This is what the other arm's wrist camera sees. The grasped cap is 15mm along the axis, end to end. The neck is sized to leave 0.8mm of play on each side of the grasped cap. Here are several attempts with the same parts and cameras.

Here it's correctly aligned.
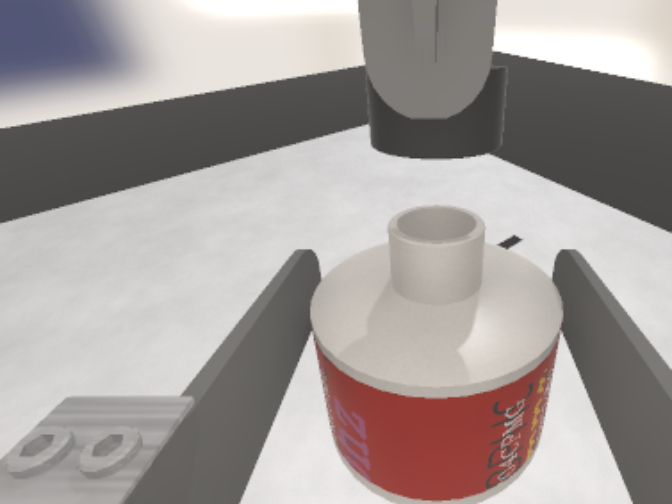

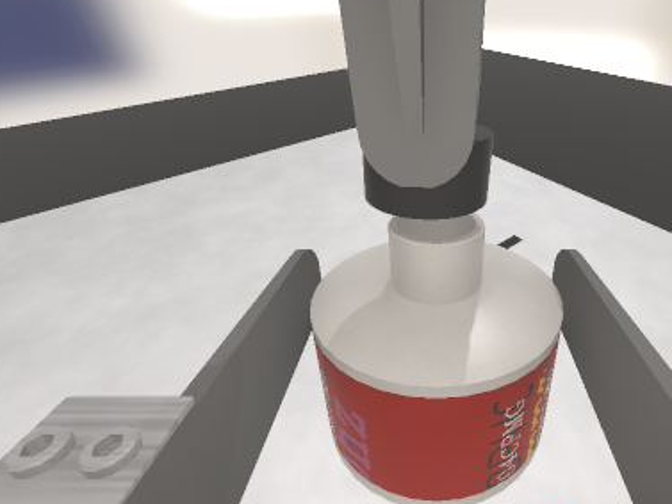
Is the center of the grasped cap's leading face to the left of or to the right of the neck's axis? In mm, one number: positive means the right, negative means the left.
-2.4

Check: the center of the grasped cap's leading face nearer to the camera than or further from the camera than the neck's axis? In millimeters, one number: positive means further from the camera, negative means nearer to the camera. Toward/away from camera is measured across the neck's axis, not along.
0.5

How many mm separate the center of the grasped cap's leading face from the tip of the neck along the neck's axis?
6.7 mm

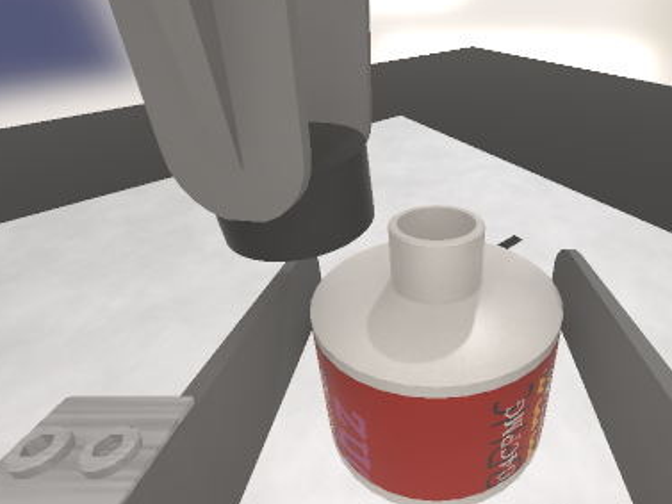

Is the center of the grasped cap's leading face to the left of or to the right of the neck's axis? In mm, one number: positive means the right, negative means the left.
-28.9

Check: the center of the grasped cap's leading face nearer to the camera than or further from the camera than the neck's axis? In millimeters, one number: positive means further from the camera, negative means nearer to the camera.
-9.2

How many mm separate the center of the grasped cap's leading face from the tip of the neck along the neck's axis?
6.8 mm

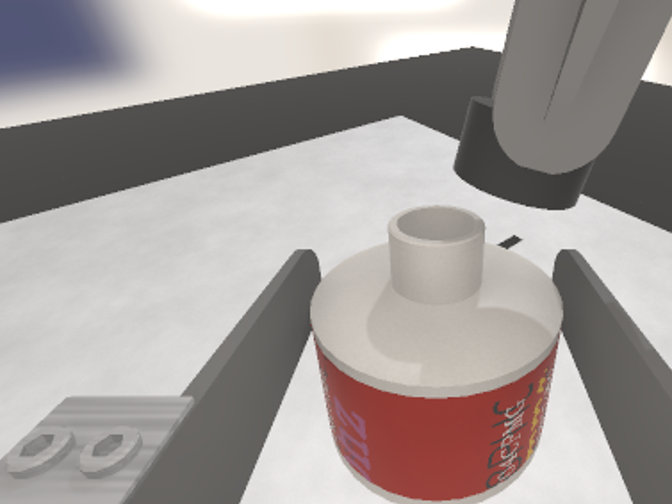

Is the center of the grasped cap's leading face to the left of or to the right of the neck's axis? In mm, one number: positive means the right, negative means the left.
17.7

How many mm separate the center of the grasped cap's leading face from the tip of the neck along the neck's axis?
10.5 mm

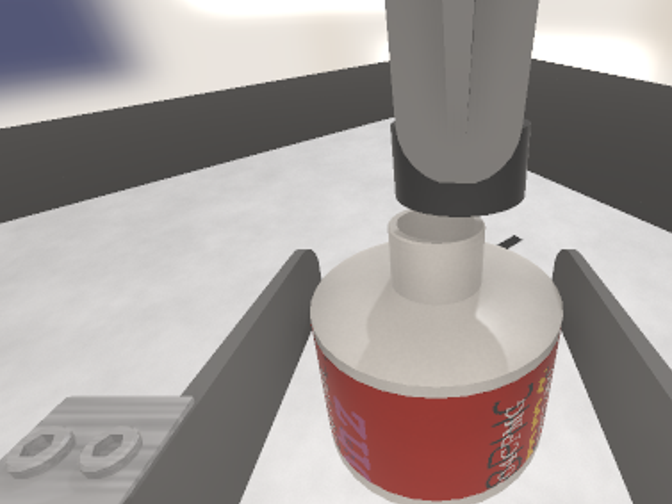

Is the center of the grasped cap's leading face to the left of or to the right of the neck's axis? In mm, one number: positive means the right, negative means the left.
5.3

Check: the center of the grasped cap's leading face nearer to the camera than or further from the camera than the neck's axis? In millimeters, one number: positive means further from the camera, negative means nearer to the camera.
-3.7

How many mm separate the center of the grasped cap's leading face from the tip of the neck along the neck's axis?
8.8 mm

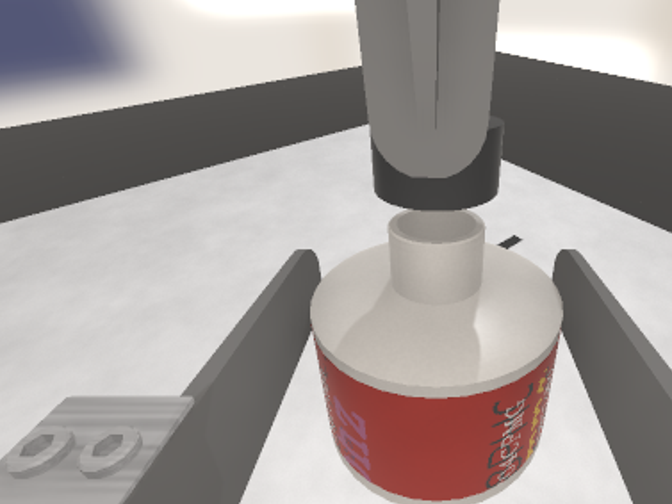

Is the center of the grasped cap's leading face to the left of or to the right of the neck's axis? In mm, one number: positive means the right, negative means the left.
-0.1

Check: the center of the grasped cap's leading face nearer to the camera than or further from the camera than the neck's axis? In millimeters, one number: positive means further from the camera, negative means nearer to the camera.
-0.1

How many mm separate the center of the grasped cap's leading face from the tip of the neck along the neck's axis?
8.7 mm
